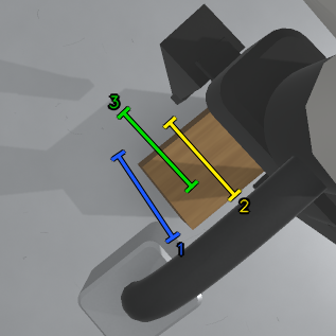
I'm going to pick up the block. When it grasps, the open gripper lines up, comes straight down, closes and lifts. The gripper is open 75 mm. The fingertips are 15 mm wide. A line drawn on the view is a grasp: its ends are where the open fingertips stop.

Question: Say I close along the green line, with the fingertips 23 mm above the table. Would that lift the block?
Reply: No
